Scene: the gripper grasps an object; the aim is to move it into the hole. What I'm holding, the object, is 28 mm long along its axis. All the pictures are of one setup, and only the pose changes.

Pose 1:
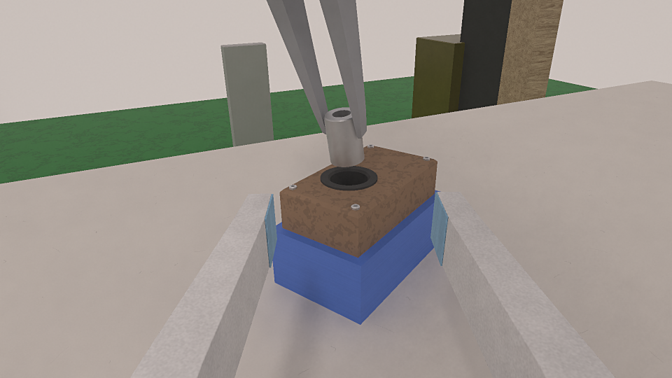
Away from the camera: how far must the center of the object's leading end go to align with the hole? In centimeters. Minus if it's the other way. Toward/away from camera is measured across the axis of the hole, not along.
-0.06
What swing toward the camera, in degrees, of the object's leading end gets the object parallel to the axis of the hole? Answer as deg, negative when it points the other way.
6

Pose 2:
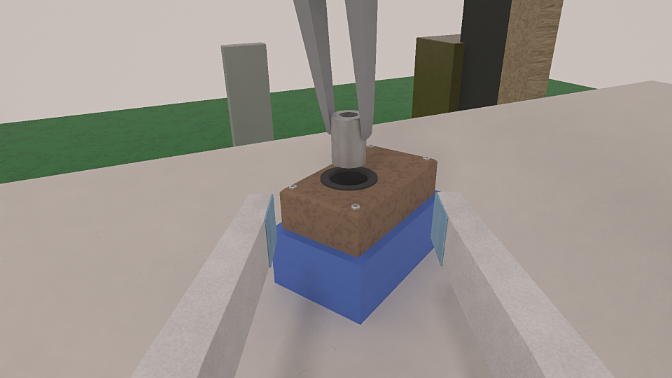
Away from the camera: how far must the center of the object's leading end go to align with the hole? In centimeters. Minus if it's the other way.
0.00
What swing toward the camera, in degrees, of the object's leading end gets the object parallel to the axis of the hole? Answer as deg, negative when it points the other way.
0

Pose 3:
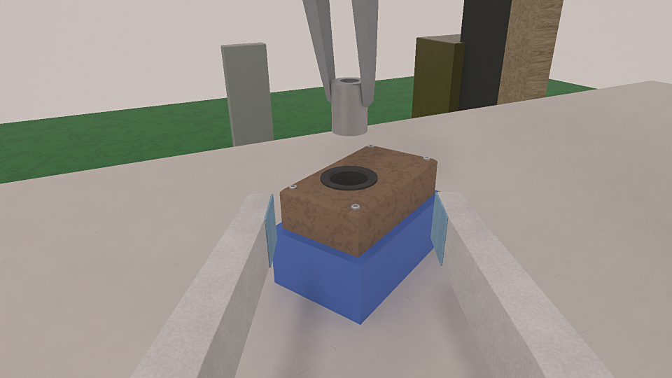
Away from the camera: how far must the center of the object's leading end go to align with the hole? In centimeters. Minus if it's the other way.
-0.07
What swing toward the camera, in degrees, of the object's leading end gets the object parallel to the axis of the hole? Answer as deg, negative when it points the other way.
0

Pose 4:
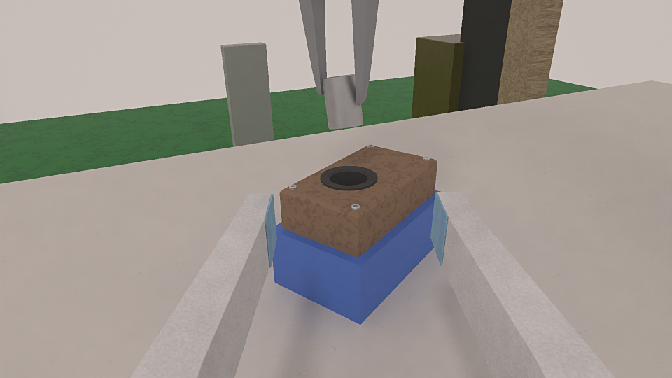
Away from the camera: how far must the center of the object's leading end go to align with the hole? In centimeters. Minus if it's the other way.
-0.50
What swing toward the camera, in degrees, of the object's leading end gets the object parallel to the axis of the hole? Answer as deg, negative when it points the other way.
-12

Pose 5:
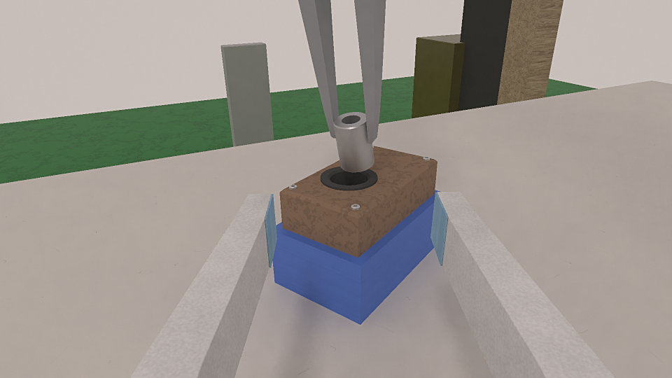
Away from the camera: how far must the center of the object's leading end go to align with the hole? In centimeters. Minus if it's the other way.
-0.03
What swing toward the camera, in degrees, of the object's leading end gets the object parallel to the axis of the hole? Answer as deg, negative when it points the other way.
10

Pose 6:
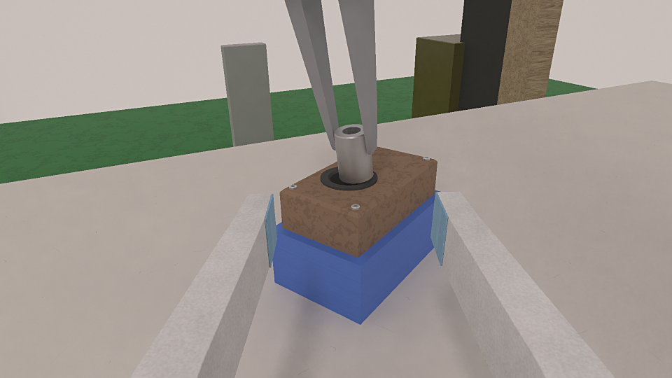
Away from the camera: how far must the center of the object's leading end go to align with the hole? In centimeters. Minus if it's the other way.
0.25
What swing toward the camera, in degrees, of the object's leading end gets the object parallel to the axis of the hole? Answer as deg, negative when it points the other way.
4
